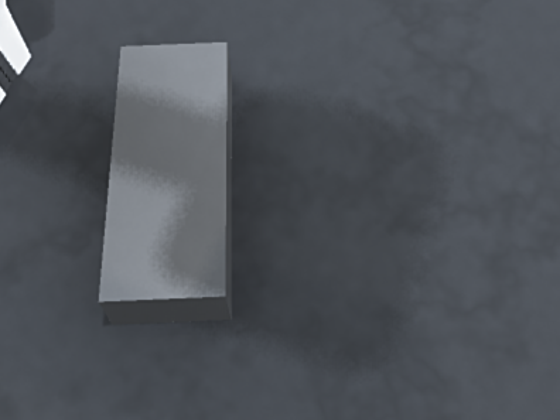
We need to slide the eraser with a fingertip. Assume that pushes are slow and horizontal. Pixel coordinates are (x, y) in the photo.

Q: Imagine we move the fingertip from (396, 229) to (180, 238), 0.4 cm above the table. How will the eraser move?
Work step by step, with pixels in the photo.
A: In the photo, it goes mostly left.
The center of mass is at (172, 175). Projected to the push's height, it's at (174, 180).
The push's line passes below the center of mass.
Pushing left, below the center of mass, turns it clockwise.
Answer: It slides, and turns clockwise by about 25° (seen from above).
